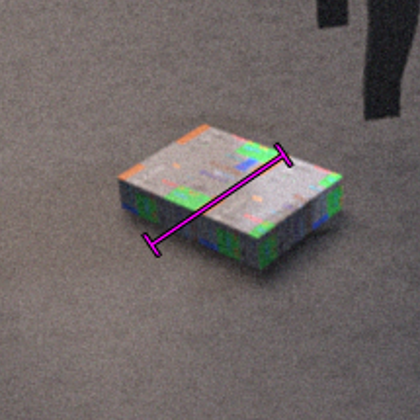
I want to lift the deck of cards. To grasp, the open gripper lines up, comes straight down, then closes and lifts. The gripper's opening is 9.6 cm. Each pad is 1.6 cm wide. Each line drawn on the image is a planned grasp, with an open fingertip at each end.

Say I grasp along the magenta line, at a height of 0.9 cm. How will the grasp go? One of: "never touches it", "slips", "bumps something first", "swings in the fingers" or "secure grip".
secure grip
